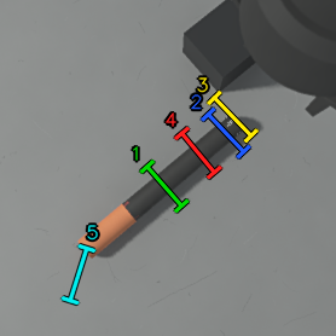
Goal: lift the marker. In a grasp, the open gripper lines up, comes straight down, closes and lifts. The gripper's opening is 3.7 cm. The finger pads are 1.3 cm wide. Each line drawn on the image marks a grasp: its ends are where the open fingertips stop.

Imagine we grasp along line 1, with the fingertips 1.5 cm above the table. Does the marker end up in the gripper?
No.
